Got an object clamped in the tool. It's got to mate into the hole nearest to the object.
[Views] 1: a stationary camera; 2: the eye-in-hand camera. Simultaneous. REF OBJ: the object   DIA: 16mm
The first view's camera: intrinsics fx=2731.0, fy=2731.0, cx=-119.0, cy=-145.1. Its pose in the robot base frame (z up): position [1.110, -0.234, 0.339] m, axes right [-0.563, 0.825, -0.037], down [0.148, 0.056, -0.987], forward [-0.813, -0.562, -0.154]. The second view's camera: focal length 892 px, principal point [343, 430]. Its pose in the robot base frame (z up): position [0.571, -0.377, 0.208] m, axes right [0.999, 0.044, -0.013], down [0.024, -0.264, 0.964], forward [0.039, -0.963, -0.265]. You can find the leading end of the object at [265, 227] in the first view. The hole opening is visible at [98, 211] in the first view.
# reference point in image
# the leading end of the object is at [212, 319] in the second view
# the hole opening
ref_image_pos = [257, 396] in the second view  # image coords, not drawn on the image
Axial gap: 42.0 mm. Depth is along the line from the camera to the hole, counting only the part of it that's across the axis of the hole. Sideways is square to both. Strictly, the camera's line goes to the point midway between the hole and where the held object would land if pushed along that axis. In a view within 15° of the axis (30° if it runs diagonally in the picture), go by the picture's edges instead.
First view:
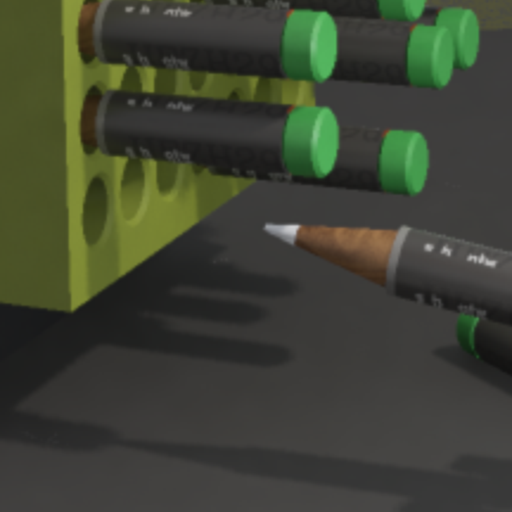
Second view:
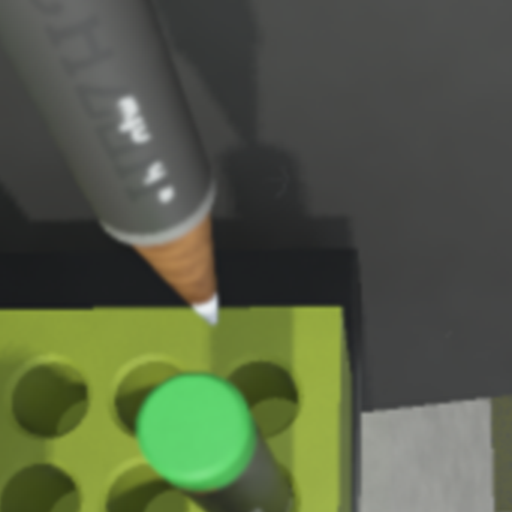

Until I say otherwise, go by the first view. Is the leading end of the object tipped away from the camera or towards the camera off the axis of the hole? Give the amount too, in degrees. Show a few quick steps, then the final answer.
If it were straight, the object would be seen about 70° from end-on
It's seen about 76° from end-on
Its rear end leans 76 - 70 = 6° away from the camera, so its leading end points towards the camera
=> Towards, 6 degrees
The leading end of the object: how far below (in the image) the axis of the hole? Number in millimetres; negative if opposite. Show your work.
Leading end at [265, 227], hole at [98, 211]
Gap along the axis ≈ 42.0 mm
Pushed straight in, it lands at [100, 208]
Its miss has a component of 2.7 px up in the image
Scale that way ≈ 4.19 px/mm
Offset = 2.7 / 4.19 = 0.6 mm
=> -0.6
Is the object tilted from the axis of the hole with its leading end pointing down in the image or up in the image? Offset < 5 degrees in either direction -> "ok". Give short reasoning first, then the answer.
Leading end at [265, 227]
50 mm back along its center line: [476, 280]
If it were straight, that would be at [476, 251]
The difference has a component of 29.2 px down in the image
At about 4.48 px/mm, that's 29.2 / 4.48 = 6.5 mm
Its rear end leans asin(6.5 / 50) = 7° that way, so its leading end points up in the image
=> Up
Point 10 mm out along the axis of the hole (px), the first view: [137, 215]
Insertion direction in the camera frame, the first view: [-0.88, -0.04, 0.48]
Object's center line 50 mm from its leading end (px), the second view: [106, 86]
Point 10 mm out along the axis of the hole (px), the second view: [250, 380]
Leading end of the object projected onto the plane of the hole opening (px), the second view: [252, 397]
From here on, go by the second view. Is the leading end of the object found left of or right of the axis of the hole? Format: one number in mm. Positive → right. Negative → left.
-1.2
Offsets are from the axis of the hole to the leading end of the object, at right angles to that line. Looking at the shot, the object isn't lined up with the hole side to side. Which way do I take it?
Right
